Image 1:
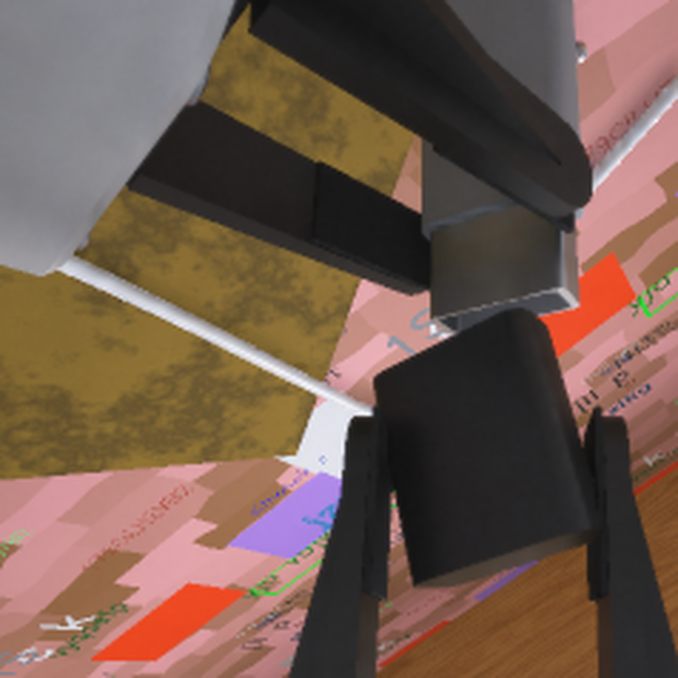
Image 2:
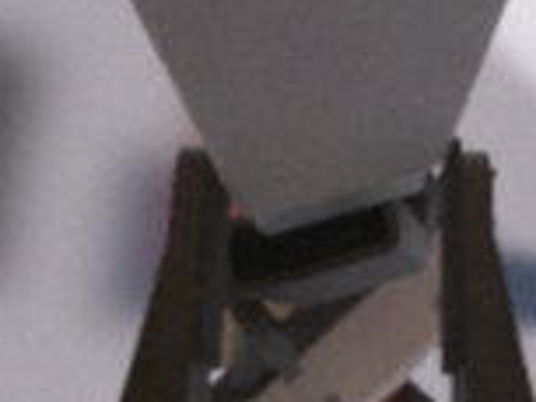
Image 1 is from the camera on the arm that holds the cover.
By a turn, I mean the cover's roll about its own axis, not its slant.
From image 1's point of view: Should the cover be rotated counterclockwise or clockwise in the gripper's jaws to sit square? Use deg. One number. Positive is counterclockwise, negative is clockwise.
-28.5
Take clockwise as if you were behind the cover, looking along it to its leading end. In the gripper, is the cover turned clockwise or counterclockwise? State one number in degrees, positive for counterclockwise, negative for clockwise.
28.5
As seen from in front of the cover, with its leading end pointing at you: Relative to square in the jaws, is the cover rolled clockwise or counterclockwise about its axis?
clockwise
